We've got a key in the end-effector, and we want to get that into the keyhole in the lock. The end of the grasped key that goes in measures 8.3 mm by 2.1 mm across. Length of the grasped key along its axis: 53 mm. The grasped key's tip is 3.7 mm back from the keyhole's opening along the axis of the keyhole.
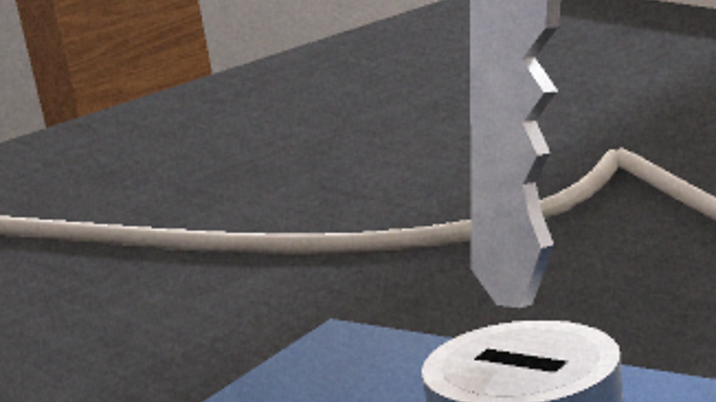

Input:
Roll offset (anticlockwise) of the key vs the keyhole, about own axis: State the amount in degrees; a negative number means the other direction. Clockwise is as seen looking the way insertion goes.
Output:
-3
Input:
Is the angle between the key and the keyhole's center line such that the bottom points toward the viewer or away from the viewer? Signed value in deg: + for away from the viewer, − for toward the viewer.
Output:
-11
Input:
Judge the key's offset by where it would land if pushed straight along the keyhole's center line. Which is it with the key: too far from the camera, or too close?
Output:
Too far from the camera, 4.4 mm.
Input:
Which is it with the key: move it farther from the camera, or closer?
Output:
Move it closer to the camera, 4.4 mm.
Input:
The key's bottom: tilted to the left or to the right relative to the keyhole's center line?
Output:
Left
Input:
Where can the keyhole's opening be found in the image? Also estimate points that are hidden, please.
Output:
(520, 360)
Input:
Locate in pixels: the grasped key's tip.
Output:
(514, 304)
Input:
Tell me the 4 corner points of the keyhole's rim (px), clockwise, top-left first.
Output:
(472, 359), (487, 348), (569, 361), (555, 373)
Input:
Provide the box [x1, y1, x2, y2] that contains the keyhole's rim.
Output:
[472, 348, 569, 373]
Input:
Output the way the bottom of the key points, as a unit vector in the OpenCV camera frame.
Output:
[-0.01, 0.96, 0.29]
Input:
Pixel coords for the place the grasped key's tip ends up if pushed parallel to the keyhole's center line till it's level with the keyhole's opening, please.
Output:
(518, 341)
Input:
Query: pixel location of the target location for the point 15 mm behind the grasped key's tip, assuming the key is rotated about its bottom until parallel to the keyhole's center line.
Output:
(497, 146)
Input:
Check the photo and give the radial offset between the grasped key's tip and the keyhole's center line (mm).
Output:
4.4
